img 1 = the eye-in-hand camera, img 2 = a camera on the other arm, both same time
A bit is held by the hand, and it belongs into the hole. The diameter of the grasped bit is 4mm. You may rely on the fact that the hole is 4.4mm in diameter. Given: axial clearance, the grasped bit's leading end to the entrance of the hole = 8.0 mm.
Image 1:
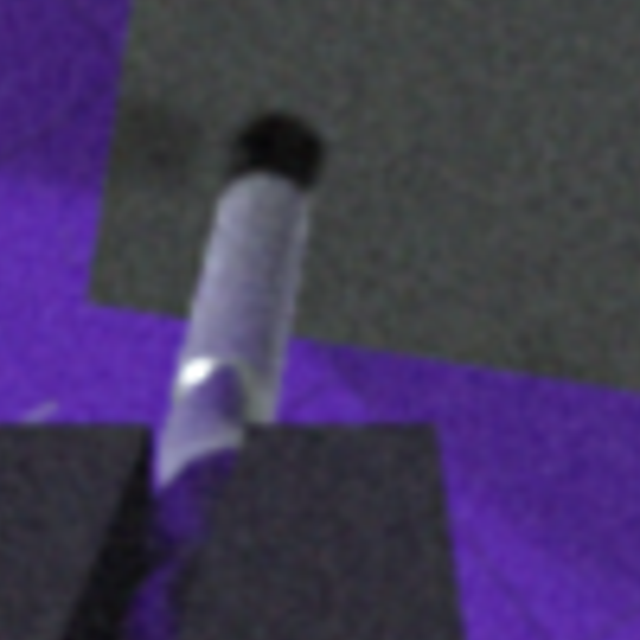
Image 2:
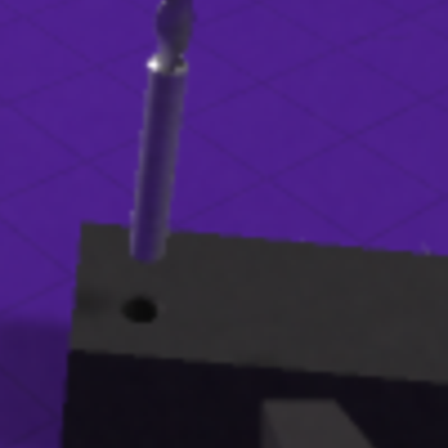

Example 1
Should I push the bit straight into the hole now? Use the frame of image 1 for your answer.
Yes. It's lined up and straight, so guide it straight in.
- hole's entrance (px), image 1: [276, 164]
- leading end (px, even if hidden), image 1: [264, 215]
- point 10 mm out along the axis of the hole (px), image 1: [263, 228]
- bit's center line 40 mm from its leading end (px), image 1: [192, 549]
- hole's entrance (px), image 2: [140, 307]
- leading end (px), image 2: [146, 253]
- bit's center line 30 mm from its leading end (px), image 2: [173, 23]
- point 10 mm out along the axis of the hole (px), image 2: [148, 239]
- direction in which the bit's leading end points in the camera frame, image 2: [-0.09, 0.82, 0.56]
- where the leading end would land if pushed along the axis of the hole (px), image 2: [139, 307]
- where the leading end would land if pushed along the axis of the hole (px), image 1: [274, 164]
